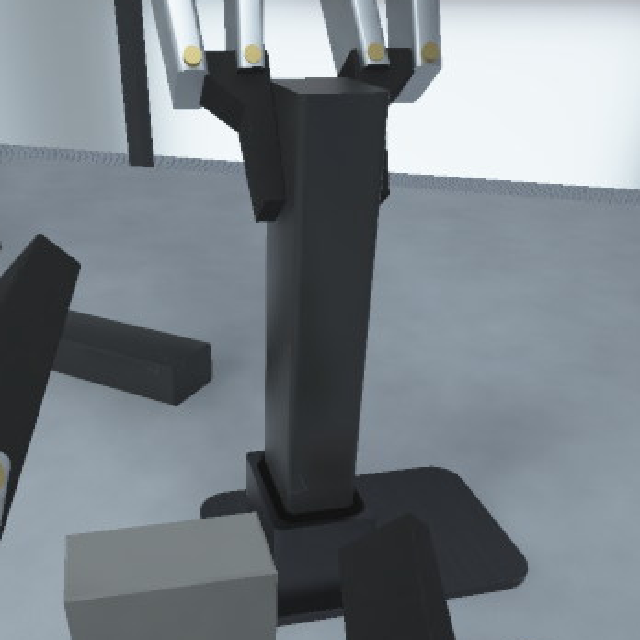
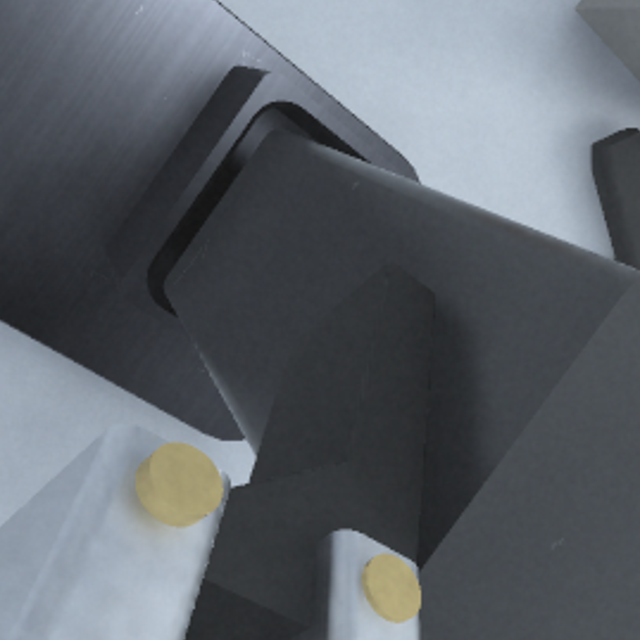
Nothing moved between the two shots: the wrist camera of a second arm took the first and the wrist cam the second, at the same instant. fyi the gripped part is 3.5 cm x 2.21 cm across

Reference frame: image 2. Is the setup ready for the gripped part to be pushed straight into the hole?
Yes. It's lined up and straight, so guide it straight in.
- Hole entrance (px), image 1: (307, 482)
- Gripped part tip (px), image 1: (306, 479)
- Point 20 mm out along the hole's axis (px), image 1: (310, 430)
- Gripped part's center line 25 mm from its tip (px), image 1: (309, 414)
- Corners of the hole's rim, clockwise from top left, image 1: (255, 455), (328, 447), (366, 512), (282, 523)
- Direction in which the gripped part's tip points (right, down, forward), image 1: [0.00, 0.83, 0.56]
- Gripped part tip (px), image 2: (269, 244)
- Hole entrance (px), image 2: (273, 238)
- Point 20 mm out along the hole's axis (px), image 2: (301, 261)
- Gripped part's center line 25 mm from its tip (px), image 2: (304, 274)
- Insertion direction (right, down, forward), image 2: [-0.41, -0.36, 0.84]
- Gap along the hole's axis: 0.2 mm
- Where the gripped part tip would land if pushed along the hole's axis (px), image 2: (269, 244)
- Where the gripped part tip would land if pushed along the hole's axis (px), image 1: (306, 480)
